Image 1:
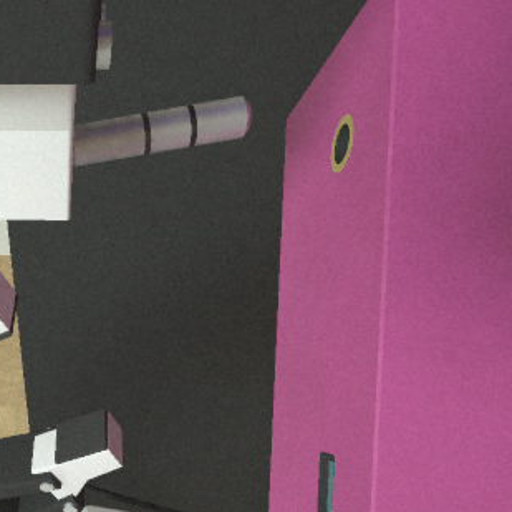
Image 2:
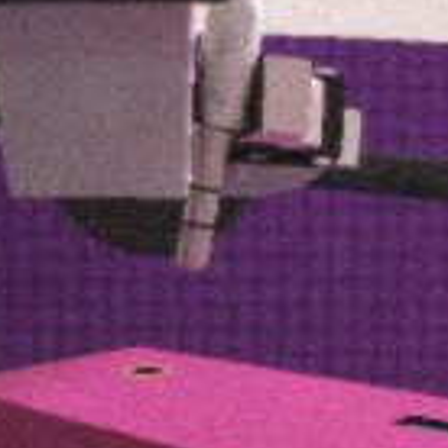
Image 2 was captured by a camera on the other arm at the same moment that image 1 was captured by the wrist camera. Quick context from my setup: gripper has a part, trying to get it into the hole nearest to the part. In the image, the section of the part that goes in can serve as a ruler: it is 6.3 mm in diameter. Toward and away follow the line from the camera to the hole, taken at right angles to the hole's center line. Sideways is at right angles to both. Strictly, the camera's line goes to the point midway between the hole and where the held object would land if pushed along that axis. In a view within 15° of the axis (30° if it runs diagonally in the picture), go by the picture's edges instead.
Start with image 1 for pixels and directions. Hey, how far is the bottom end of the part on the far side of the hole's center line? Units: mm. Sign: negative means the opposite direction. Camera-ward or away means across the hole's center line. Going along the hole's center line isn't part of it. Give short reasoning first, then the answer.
Image 1: tip at [246, 116], hole at [341, 144]
Image 2: tip at [190, 268], hole at [147, 370]
Let g be the gap along the axis, d the offset away from image 1's camera, and s the offset downward in image 1
s ≈ -4.6 mm
In image 1 it looks 15.0 mm out along the axis: 0.94 g + 0.33 d + 0.01 s = 15.0
In image 2 it looks 9.1 mm across the axis (right is positive): -0.93 d + 0.36 s = 9.1
Solving: g = 20.1 mm, d = -11.6 mm
=> -11.6

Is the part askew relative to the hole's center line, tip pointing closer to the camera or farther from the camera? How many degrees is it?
Farther, 8°

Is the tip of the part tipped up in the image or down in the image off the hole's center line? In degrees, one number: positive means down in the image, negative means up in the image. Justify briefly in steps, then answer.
Tip at [246, 116]
20 mm back along its center line: [126, 137]
If it were straight, that would be at [124, 118]
The difference has a component of 19.0 px down in the image
At about 6.56 px/mm, that's 19.0 / 6.56 = 2.9 mm
Its rear end leans asin(2.9 / 20) = 8° that way, so its tip points up in the image
=> -8
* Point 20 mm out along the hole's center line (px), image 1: [229, 145]
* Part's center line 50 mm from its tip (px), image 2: [232, 30]
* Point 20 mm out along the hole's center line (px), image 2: [145, 271]
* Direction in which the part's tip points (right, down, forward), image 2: [-0.16, 0.94, 0.29]
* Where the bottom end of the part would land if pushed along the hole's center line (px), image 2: [190, 362]
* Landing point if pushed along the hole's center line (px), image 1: [373, 114]

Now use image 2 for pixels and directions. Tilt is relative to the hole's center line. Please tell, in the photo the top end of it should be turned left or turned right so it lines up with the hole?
left
